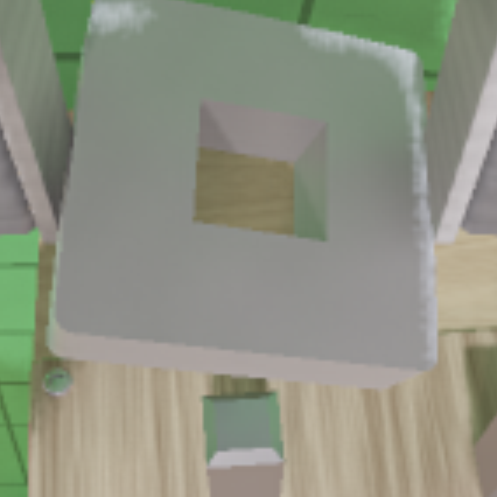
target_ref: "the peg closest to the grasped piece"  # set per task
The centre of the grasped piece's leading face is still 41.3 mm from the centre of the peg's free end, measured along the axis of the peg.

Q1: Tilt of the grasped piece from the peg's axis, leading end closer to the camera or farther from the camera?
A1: Farther
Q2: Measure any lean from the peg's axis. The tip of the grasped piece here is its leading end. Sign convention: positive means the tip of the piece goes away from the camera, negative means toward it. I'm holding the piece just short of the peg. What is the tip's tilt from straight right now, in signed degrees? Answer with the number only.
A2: 13
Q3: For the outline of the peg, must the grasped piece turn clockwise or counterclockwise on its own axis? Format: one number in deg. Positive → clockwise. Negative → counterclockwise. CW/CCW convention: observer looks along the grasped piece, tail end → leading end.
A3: -4
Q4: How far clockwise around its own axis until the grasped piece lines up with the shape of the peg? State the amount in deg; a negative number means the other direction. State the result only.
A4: -4
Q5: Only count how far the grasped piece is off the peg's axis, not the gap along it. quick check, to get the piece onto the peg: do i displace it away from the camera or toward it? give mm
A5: toward the camera, 3.8 mm
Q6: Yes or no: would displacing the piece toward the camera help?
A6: Yes
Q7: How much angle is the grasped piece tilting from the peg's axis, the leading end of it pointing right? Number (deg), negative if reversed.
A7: -17
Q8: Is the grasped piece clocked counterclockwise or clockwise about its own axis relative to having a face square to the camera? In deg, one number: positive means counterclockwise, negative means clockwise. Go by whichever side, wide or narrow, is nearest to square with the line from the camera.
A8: 30
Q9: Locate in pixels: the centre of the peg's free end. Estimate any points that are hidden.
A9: (242, 424)
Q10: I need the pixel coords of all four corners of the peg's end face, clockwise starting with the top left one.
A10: (213, 401), (267, 397), (271, 447), (217, 451)
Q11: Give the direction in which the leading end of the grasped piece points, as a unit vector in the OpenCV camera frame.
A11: [-0.29, 0.24, 0.93]
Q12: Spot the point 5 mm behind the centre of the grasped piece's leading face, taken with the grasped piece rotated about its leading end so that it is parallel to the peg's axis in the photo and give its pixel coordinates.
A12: (234, 172)
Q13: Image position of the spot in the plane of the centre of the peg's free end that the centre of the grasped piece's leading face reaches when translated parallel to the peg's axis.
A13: (239, 397)
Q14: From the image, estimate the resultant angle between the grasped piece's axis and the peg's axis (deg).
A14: 21°
